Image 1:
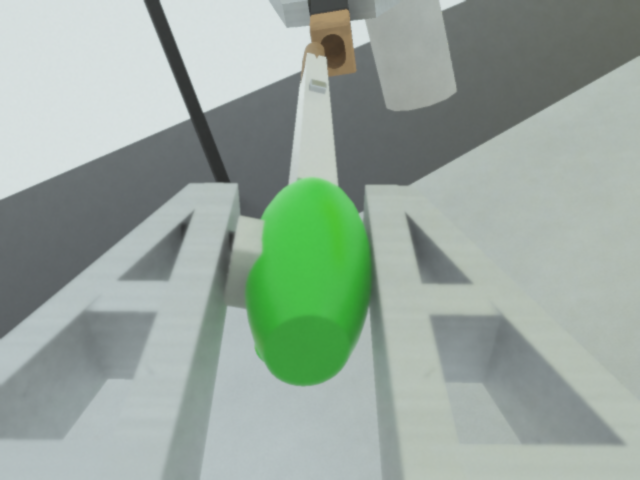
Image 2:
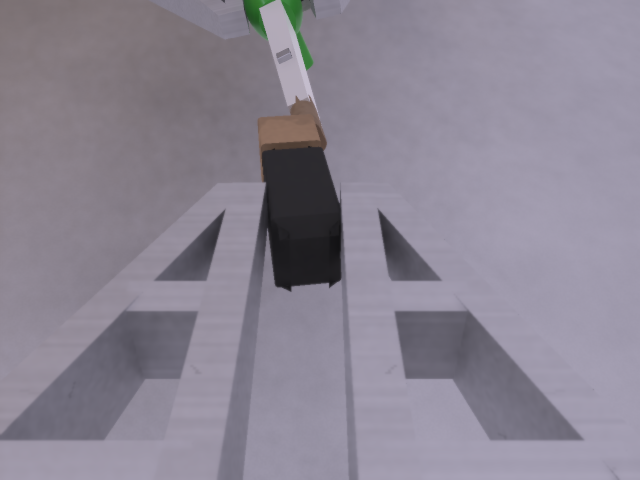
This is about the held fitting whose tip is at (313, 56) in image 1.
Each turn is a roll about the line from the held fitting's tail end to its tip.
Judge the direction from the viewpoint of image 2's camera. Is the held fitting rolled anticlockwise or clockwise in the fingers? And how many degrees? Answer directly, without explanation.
anticlockwise, 13°
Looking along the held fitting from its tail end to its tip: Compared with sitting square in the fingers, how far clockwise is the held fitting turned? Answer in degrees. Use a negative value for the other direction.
13
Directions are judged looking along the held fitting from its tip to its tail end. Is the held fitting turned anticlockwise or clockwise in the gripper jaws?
anticlockwise
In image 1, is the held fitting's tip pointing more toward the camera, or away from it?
away
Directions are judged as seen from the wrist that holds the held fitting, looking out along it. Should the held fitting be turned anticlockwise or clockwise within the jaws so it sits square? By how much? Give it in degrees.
anticlockwise, 13°
